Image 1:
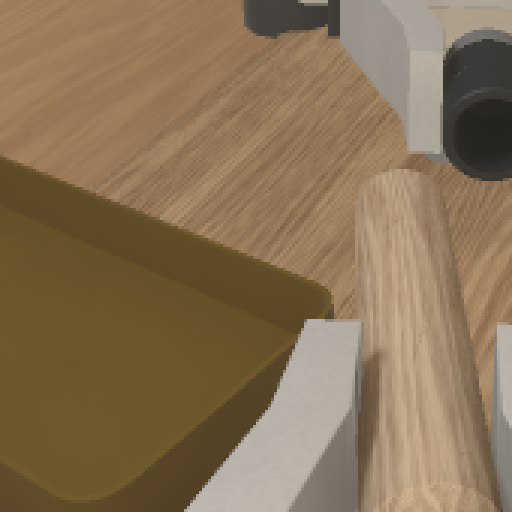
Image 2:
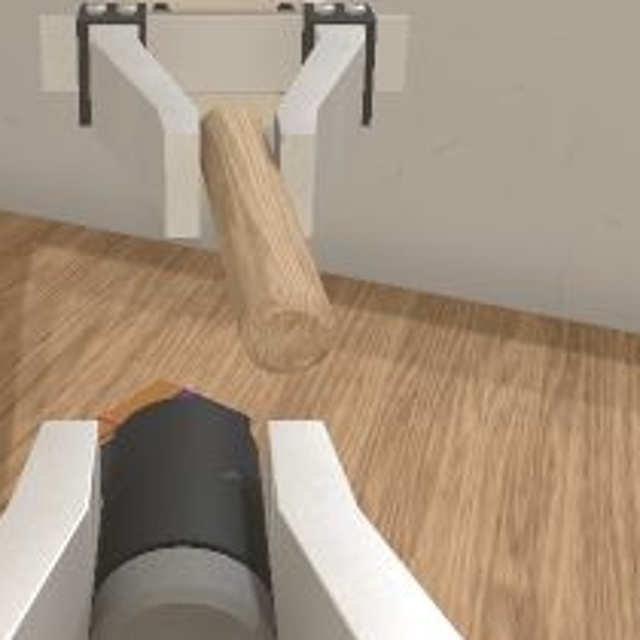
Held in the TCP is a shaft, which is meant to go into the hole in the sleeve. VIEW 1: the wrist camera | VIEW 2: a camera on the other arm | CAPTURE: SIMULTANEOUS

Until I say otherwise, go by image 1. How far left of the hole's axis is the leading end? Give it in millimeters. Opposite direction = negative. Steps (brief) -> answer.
Leading end at [399, 205], hole at [492, 136]
Gap along the axis ≈ 28.4 mm
Pushed straight in, it lands at [406, 131]
Its miss has a component of 86.4 px left
Scale that way ≈ 5.24 px/mm
Offset = 86.4 / 5.24 = 16.5 mm
Answer: 16.5

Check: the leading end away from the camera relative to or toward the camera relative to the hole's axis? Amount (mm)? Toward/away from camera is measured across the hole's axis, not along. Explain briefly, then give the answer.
Image 1: leading end at [399, 205], hole at [492, 136]
Image 2: leading end at [291, 341], hole at [182, 460]
Let g be the gap along the axis, d the offset away from image 1's camera, and s the offset to the right in image 1
s ≈ -16.5 mm
In image 1 it looks 10.1 mm out along the axis: 0.44 g + 0.9 d + 0.08 s = 10.1
In image 2 it looks 17.5 mm out along the axis: 0.6 g - 0.8 d + 0.02 s = 17.5
Solving: g = 28.2 mm, d = -1.1 mm
Answer: 1.1 mm toward

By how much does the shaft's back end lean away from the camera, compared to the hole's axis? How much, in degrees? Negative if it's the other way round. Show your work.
Leading end at [399, 205]
50 mm back along its center line: [417, 385]
If it were straight, that would be at [383, 404]
The difference has a component of 17.9 px toward the camera
At about 6.64 px/mm, that's 17.9 / 6.64 = 2.7 mm
Its back end leans asin(2.7 / 50) = 3° that way, so its leading end points away from the camera
Answer: -3

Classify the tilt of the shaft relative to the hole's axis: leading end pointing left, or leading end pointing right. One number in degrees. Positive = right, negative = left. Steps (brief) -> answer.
Leading end at [399, 205]
50 mm back along its center line: [417, 385]
If it were straight, that would be at [383, 404]
The difference has a component of 34.8 px right
At about 8.07 px/mm, that's 34.8 / 8.07 = 4.3 mm
Its back end leans asin(4.3 / 50) = 5° that way, so its leading end points left
Answer: -5
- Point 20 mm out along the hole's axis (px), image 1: [496, 186]
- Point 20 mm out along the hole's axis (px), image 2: [182, 374]
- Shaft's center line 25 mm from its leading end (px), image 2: [266, 258]
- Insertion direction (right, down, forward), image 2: [0.00, 0.34, -0.94]
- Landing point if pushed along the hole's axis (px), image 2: [311, 457]
